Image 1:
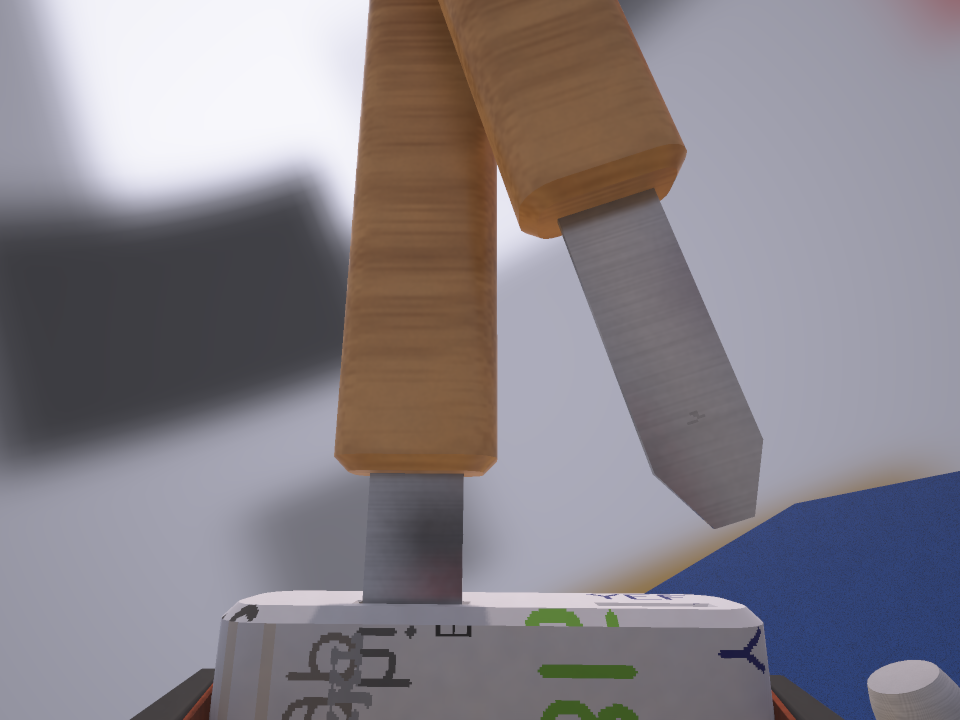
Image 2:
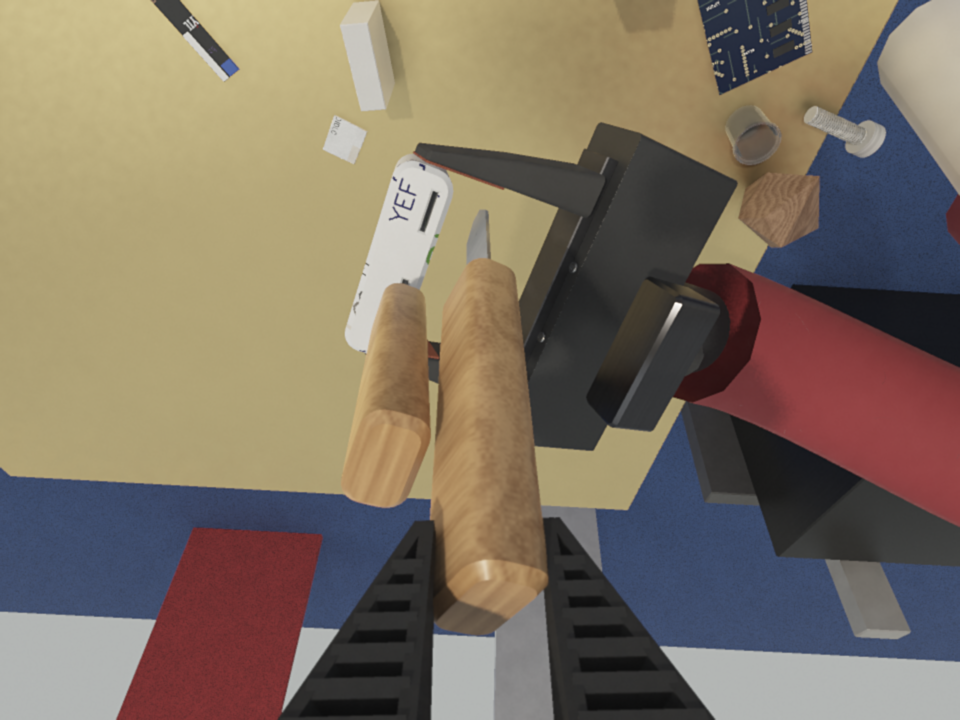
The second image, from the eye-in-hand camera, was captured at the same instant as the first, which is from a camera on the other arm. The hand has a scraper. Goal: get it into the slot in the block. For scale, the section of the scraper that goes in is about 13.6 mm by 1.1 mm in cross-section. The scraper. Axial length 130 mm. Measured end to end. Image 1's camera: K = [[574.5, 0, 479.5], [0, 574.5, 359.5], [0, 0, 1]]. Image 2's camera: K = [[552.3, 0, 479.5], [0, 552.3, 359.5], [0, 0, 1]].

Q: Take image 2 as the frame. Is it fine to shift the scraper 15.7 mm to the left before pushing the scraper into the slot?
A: Not yet. Swing the scraper's rear end 5° to the right and 17° toward the top of the picture, pivoting on its tip. Roll it 4° anticlockwise, as seen from its rear end. Then make that move, and guide it straight in.

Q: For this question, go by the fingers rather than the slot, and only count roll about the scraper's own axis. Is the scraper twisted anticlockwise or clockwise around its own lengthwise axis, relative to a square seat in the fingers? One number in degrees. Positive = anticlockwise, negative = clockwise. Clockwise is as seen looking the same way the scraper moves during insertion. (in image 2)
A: -28
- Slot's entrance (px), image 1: (654, 604)
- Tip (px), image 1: (734, 522)
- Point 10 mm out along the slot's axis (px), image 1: (649, 528)
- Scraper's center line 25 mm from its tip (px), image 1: (655, 328)
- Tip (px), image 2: (477, 215)
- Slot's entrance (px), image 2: (429, 212)
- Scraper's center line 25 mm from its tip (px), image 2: (477, 255)
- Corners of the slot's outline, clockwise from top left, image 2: (432, 190), (438, 193), (425, 233), (419, 231)
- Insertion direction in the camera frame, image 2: [-0.10, -0.42, 0.90]
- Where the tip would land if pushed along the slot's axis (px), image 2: (474, 210)
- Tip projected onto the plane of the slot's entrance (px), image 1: (745, 622)

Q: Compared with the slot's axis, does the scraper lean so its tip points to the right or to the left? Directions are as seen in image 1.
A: Right

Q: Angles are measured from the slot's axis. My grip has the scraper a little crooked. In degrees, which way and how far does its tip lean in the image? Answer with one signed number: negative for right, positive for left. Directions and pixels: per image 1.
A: -16°
